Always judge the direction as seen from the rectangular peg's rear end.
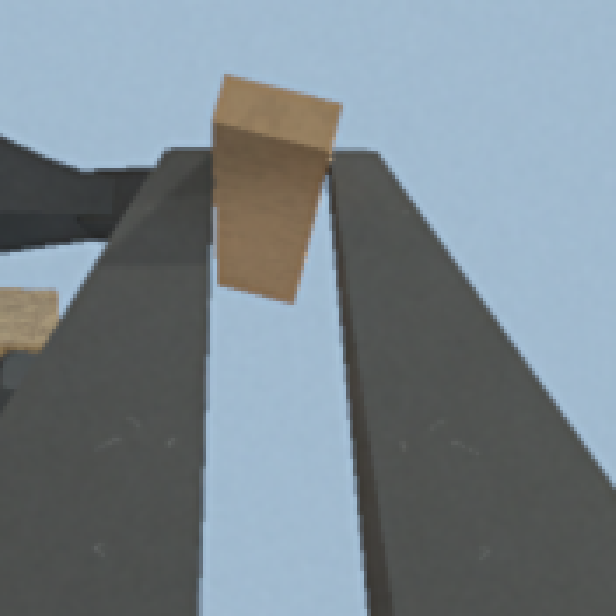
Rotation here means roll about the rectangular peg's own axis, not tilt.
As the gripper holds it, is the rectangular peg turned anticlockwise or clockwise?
Clockwise

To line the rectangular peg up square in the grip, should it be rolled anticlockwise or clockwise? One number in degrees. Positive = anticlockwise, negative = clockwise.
14
